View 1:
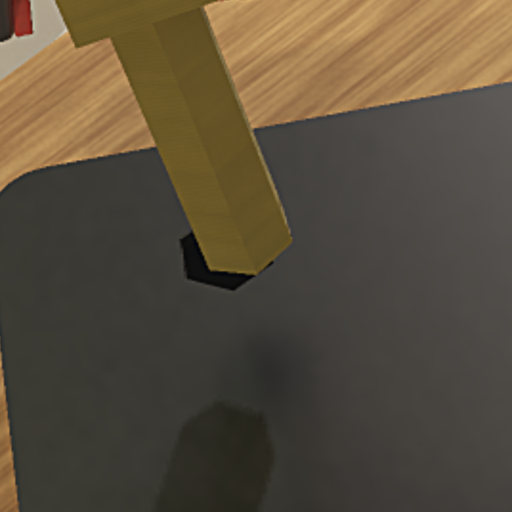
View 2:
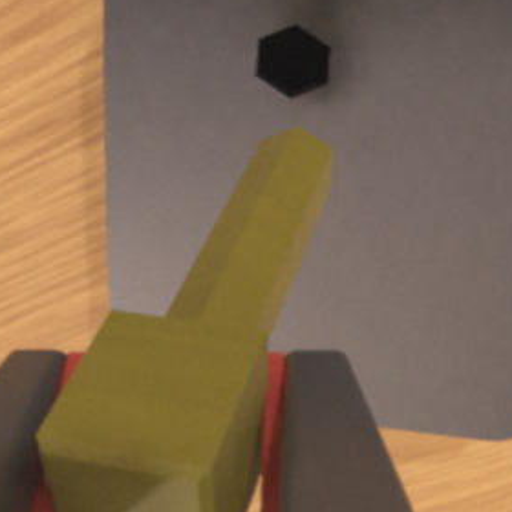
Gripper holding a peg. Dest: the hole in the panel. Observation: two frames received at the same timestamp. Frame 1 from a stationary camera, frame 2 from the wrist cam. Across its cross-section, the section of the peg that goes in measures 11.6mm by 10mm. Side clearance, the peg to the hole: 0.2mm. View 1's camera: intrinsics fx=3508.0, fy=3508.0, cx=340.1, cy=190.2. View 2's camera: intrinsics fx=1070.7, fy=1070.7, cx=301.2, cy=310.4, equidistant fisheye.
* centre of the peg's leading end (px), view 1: (245, 236)
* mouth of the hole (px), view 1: (226, 250)
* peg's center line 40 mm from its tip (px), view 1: (154, 14)
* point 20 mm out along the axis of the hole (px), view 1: (204, 145)
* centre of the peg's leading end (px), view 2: (296, 162)
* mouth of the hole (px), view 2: (292, 62)
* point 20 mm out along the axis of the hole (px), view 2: (275, 128)
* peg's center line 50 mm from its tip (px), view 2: (185, 398)
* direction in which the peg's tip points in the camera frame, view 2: [0.22, -0.59, 0.78]
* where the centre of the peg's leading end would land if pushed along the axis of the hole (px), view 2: (306, 118)
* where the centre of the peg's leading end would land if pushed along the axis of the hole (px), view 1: (259, 304)
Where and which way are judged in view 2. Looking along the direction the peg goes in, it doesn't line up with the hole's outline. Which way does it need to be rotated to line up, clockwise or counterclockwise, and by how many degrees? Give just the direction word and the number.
clockwise 5
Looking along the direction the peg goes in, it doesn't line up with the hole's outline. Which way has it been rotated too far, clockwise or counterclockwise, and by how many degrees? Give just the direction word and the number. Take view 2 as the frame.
counterclockwise 5
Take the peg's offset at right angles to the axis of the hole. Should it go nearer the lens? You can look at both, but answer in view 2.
Yes
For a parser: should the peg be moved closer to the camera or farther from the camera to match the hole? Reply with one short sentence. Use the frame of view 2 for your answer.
It should be moved closer to the camera.
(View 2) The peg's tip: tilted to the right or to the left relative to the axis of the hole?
right
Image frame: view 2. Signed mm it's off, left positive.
-4 mm
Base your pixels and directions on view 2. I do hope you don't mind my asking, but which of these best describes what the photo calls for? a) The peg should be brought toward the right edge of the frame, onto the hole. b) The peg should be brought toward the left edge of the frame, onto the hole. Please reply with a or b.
b
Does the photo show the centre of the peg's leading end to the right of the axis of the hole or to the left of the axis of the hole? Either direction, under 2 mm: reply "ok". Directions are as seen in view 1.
right
